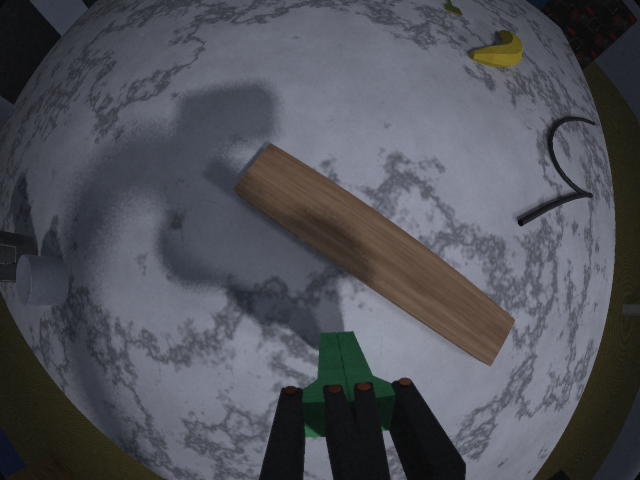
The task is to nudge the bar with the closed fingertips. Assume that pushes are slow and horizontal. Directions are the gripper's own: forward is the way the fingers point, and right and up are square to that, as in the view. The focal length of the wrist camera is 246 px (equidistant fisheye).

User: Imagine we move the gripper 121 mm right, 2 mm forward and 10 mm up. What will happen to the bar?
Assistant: It slides, and turns counterclockwise by about 20° (seen from above).

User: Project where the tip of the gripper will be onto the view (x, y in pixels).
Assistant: [508, 307]

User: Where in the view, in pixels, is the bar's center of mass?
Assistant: [392, 264]

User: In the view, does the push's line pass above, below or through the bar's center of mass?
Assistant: Below it
